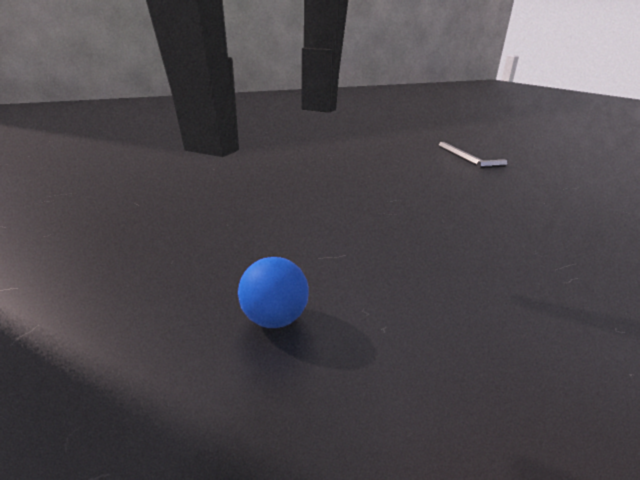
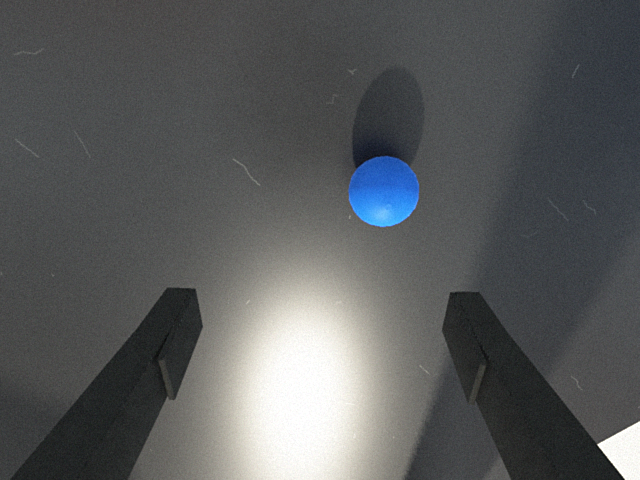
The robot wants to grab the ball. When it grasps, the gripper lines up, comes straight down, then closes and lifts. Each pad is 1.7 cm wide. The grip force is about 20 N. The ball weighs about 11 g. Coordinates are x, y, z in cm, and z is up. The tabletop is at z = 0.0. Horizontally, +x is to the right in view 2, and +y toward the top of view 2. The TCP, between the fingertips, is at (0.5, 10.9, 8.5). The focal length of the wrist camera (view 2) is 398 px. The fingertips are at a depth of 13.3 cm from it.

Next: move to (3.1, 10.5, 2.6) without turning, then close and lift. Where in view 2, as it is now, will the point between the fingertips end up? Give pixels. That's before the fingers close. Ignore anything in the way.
(380, 233)

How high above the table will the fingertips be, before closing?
2.6 cm

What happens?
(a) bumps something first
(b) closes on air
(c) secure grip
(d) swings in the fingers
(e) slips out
e

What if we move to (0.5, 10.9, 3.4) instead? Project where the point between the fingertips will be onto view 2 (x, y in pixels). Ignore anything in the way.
(323, 233)

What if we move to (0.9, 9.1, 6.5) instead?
(334, 311)

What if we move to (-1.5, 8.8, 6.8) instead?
(273, 321)

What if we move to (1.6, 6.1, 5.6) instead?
(347, 348)

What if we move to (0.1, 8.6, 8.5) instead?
(310, 359)

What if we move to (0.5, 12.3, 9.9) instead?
(322, 303)

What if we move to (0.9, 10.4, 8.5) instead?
(334, 321)

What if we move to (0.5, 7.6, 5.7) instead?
(322, 325)
